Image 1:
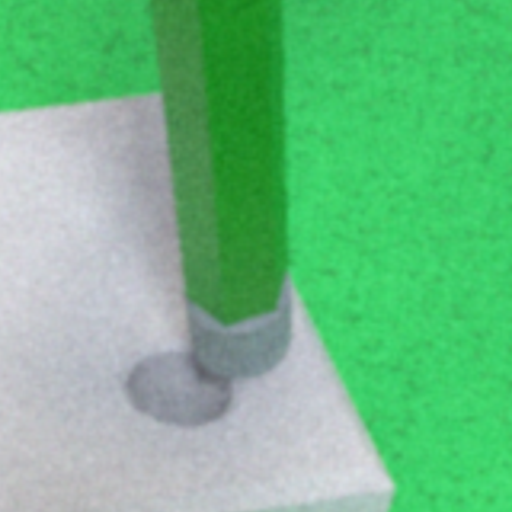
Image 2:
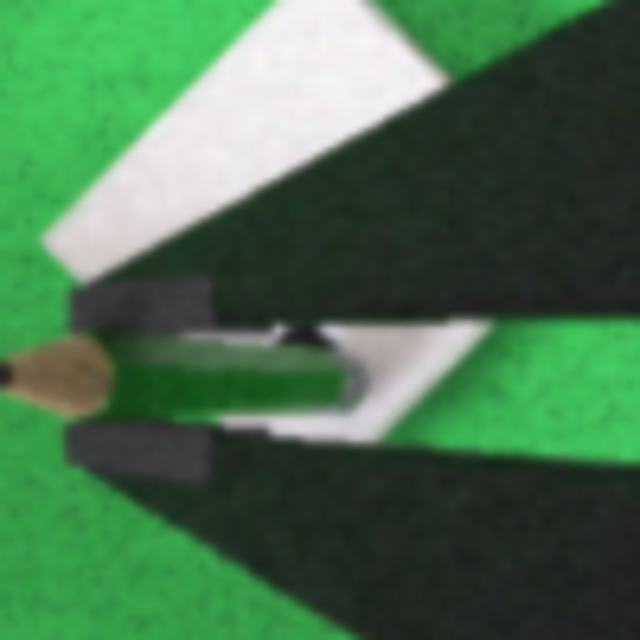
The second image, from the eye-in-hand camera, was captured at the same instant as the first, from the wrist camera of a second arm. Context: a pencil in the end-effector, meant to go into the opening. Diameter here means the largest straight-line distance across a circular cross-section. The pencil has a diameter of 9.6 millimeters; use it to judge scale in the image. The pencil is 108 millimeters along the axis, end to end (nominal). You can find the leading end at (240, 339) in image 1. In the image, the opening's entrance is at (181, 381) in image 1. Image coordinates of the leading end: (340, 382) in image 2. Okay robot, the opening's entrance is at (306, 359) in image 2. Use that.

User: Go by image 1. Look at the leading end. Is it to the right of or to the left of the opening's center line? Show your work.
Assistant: Leading end at (240, 339), opening at (181, 381)
Gap along the axis ≈ 3.4 mm
Pushed straight in, it lands at (235, 365)
Its miss has a component of 49.8 px to the right
Scale that way ≈ 10.53 px/mm
Offset = 49.8 / 10.53 = 4.7 mm
=> Right
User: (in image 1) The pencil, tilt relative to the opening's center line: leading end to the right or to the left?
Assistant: Right
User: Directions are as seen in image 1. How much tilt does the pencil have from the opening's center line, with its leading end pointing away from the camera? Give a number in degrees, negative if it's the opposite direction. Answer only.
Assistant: 19
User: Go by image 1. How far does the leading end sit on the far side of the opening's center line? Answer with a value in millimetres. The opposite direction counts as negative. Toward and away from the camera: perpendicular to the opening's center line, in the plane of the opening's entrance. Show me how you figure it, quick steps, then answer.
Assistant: Leading end at (240, 339), opening at (181, 381)
Gap along the axis ≈ 3.4 mm
Pushed straight in, it lands at (235, 365)
Its miss has a component of 25.8 px further from the camera
Scale that way ≈ 7.31 px/mm
Offset = 25.8 / 7.31 = 3.5 mm
=> 3.5
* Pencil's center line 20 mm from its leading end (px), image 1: (233, 226)
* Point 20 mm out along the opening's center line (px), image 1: (211, 221)
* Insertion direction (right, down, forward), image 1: [0.00, 0.63, 0.78]
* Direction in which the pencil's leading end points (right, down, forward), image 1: [0.21, 0.38, 0.90]
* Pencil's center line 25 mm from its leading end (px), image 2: (281, 381)
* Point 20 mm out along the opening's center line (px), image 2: (308, 360)
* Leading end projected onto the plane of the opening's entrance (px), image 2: (339, 382)
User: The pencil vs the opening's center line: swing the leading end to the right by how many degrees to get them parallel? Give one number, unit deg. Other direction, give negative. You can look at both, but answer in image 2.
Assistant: -20
